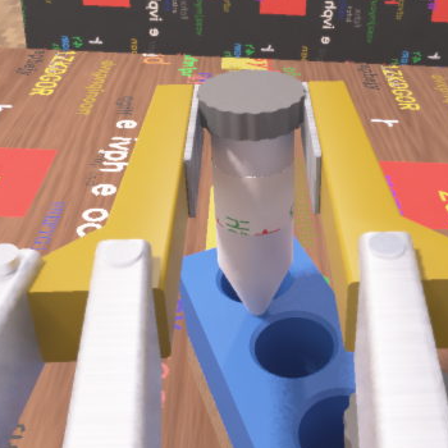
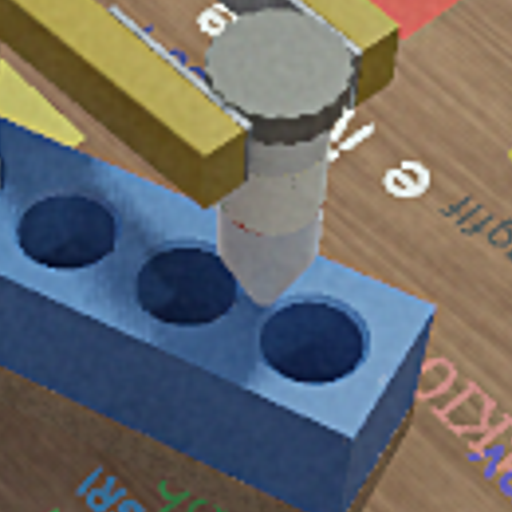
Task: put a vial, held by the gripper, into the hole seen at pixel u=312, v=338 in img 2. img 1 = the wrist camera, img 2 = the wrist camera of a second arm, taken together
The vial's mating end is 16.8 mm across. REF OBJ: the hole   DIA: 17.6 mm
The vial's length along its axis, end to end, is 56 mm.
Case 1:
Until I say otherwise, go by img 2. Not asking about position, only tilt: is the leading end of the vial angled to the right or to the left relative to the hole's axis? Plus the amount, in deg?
right, 1 degree
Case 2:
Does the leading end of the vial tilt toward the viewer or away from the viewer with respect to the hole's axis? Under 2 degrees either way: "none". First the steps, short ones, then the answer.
Leading end at [264, 295]
50 mm back along its center line: [277, 90]
If it were straight, that would be at [284, 73]
The difference has a component of 16.8 px toward the viewer
At about 4.81 px/mm, that's 16.8 / 4.81 = 3.5 mm
Its tail end leans asin(3.5 / 50) = 4° that way, so its leading end points away from the viewer
=> away
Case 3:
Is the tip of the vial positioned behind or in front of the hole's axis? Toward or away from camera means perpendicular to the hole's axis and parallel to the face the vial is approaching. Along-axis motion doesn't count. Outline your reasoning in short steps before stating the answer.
Img 2: leading end at [264, 295], hole at [312, 338]
Img 1: leading end at [256, 309], hole at [255, 275]
Let g be the gap along the axis, d the offset away from img 2's camera, and s the offset to the right in img 2
s ≈ -8.9 mm
In img 2 it looks 6.1 mm out along the axis: 0.63 g + 0.78 d + 0.02 s = 6.1
In img 1 it looks -7.6 mm out along the axis: 0.75 g - 0.42 d + 0.51 s = -7.6
Solving: g = 0.3 mm, d = 7.8 mm
=> behind
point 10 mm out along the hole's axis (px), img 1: [251, 244]
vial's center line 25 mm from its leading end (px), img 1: [254, 220]
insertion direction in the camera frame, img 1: [0.07, 0.85, 0.53]
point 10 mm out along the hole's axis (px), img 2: [317, 300]
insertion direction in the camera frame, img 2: [-0.04, 0.55, 0.83]
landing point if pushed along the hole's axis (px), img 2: [264, 296]
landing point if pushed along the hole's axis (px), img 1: [257, 310]
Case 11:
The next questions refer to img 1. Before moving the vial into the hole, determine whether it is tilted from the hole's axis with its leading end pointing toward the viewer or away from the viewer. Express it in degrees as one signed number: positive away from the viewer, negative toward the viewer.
-2
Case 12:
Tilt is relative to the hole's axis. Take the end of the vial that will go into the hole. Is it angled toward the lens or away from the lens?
Toward the lens
